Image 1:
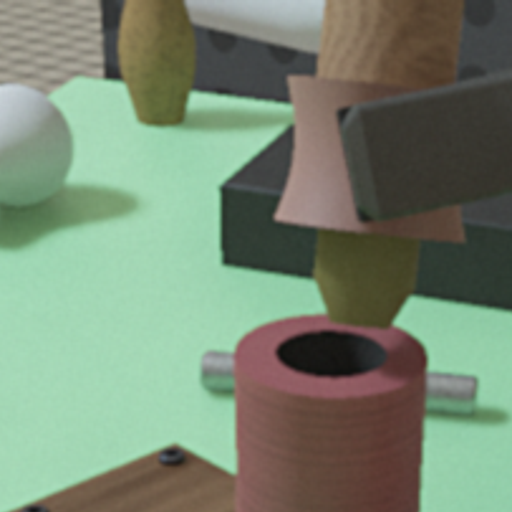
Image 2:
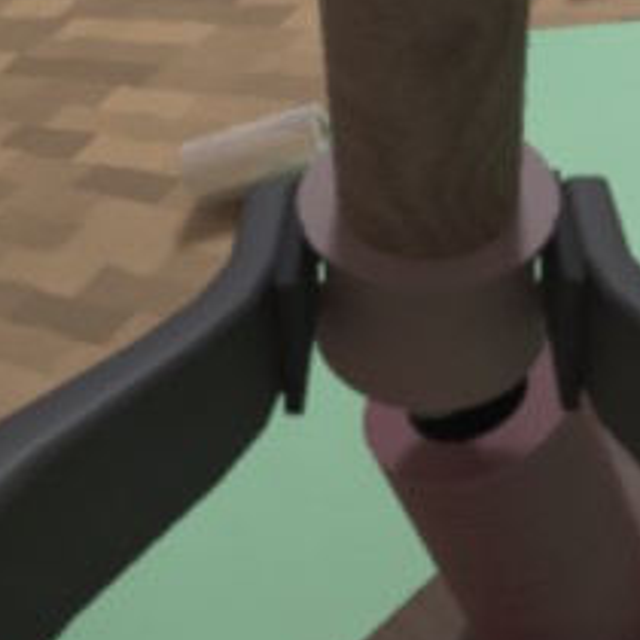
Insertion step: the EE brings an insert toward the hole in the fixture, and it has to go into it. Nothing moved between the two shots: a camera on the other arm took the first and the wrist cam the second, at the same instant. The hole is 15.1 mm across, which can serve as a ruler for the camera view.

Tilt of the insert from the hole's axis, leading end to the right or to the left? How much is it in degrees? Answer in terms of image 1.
left, 4.7°

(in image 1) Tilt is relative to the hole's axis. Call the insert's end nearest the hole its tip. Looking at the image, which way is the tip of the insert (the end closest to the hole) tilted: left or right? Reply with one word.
left

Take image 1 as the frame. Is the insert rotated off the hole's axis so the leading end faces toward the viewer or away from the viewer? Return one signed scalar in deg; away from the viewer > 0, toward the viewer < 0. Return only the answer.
-19.5

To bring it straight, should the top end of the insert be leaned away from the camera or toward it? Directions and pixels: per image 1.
Lean it 19.5 degrees toward the camera.

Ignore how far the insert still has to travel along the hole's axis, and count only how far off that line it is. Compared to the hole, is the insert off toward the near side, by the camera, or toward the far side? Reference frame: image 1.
Toward the near side, 2.1 mm.

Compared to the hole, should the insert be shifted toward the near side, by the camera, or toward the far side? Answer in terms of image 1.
Toward the far side, 2.1 mm.
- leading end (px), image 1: (359, 324)
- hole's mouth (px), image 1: (331, 353)
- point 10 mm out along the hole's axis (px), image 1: (332, 283)
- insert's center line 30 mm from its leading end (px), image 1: (384, 88)
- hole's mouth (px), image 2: (466, 393)
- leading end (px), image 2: (431, 389)
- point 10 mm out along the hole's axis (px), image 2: (438, 333)
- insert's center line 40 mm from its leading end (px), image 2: (426, 112)
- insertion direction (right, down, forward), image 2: [0.34, 0.74, 0.58]
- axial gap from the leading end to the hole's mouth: 5.2 mm
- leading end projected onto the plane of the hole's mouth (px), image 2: (447, 419)
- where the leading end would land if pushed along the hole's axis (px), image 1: (358, 360)

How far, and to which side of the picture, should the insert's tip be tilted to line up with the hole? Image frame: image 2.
15.6° to the right

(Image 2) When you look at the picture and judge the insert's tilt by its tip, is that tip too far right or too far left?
The tip is too far left.

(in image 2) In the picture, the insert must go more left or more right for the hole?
More right

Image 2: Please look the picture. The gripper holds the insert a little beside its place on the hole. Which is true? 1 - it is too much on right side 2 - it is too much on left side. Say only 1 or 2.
2
